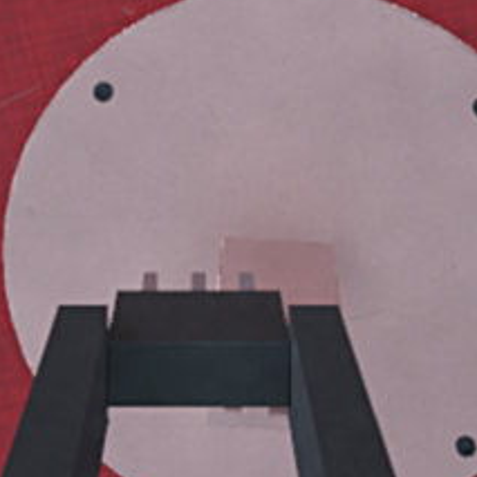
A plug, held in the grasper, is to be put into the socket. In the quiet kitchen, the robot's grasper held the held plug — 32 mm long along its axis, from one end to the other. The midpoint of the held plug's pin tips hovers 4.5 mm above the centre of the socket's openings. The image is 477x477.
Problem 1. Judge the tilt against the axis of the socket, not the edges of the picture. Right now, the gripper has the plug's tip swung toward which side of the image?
Left
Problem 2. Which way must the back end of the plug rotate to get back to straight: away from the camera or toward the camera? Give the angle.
Away from the camera, 6°
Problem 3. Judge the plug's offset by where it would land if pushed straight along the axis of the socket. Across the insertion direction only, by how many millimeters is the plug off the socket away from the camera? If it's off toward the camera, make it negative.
-24.8 mm
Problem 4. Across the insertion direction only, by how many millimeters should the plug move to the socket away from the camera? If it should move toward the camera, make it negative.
+24.8 mm
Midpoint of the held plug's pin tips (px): [198, 278]
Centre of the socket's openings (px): [280, 407]
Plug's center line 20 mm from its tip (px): [198, 334]
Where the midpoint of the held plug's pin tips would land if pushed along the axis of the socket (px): [200, 265]
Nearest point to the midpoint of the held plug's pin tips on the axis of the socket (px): [280, 423]
